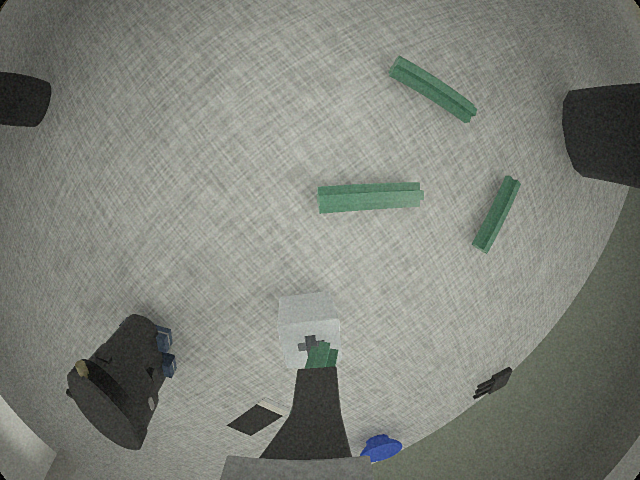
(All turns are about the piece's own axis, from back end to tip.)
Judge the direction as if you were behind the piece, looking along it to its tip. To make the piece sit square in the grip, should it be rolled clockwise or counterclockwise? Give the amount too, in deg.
Counterclockwise, 9°
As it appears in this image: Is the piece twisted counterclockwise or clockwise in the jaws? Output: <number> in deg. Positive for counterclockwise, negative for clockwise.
-9
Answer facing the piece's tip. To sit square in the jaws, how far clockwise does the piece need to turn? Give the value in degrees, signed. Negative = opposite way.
9
